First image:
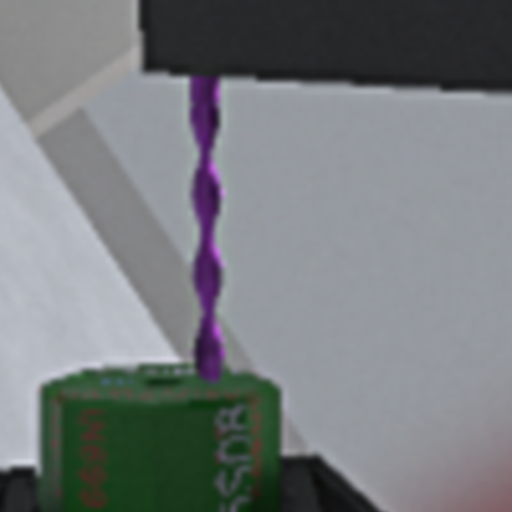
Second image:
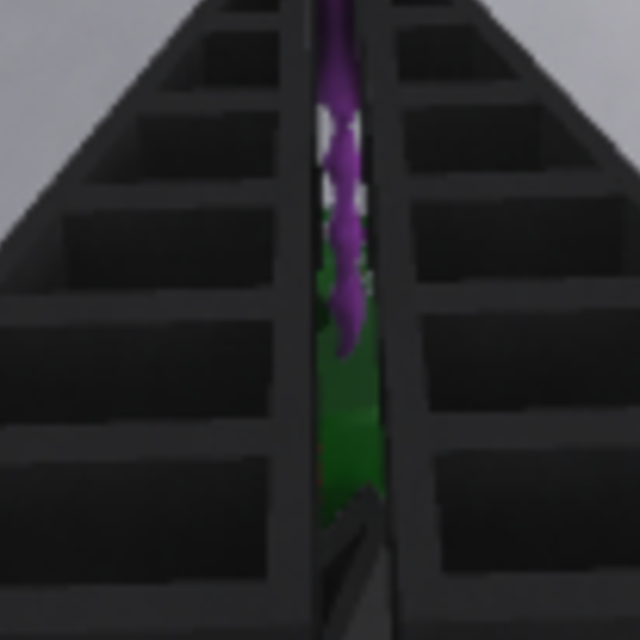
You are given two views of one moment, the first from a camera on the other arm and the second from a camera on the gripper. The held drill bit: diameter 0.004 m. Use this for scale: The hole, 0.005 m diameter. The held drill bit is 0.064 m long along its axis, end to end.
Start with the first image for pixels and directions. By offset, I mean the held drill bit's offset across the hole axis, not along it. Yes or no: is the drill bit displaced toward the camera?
No

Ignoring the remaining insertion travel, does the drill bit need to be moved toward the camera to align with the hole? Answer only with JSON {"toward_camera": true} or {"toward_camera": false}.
{"toward_camera": true}

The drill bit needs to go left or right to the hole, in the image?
Left
